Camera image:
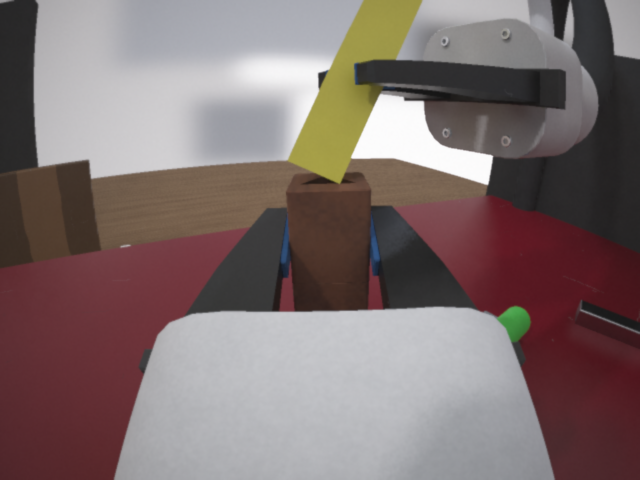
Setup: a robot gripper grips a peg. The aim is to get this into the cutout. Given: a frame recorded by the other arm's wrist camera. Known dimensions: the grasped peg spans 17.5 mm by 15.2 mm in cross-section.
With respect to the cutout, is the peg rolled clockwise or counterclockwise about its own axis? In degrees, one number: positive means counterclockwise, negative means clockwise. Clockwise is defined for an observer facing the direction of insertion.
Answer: 2
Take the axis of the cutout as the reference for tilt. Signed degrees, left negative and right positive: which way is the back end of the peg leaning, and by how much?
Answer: +26°
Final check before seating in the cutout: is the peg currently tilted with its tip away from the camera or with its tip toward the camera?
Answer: It is tilted with its tip 11° toward the camera.
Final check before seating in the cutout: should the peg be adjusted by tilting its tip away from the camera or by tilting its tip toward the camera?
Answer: It should be adjusted by tilting its tip 11° away from the camera.
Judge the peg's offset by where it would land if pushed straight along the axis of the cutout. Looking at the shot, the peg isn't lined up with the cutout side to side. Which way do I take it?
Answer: Right
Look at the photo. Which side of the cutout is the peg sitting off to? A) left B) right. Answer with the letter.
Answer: A
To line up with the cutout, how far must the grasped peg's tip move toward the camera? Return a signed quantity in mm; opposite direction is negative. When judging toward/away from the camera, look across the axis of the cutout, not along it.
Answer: -1.3
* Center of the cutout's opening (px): (328, 180)
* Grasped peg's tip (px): (313, 172)
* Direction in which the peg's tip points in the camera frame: [-0.40, 0.90, 0.17]
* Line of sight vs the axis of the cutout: 78°
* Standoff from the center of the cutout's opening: 3.1 mm
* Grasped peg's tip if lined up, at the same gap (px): (328, 170)
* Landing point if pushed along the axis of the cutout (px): (313, 181)
